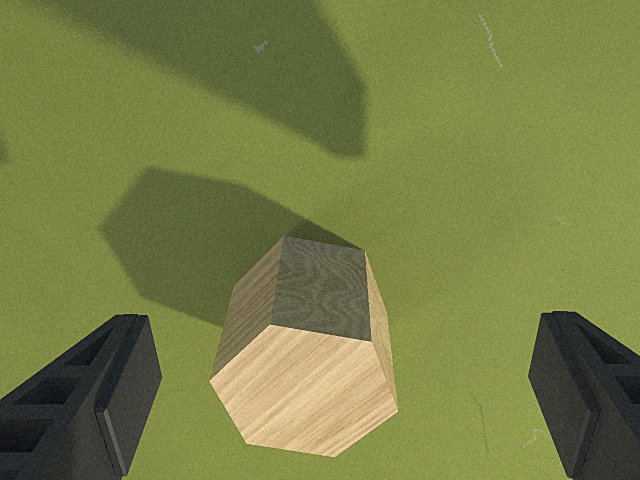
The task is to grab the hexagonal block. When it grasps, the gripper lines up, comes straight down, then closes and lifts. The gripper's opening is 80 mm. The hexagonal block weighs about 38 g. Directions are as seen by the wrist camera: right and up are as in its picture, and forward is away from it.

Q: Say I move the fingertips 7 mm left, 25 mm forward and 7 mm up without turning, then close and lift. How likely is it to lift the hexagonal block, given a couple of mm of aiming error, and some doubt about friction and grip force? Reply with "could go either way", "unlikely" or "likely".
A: could go either way

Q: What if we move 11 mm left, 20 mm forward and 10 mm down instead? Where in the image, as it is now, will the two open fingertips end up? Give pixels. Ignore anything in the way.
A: [133, 370] and [458, 369]

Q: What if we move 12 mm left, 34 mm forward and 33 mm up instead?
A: [146, 201] and [440, 197]

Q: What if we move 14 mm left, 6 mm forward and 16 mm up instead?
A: [101, 271] and [458, 267]

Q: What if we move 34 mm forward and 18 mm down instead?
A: [191, 390] and [486, 389]

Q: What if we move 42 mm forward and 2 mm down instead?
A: [197, 326] and [479, 324]
